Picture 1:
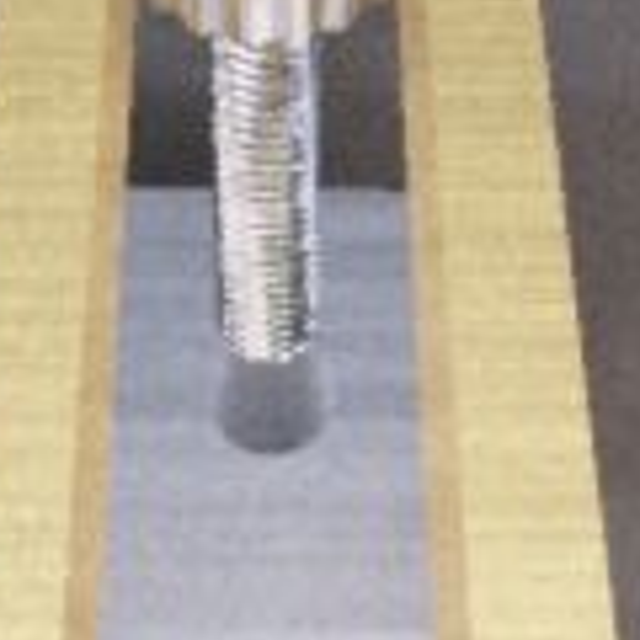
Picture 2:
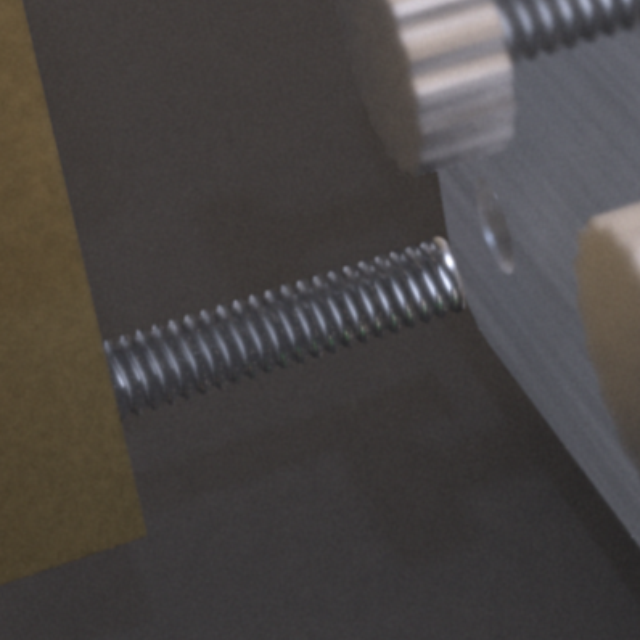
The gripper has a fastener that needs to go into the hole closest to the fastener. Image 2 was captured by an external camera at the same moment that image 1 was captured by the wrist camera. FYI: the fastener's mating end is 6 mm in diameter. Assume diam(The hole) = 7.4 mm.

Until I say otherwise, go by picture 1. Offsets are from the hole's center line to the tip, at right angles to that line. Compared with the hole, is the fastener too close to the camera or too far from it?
Too far
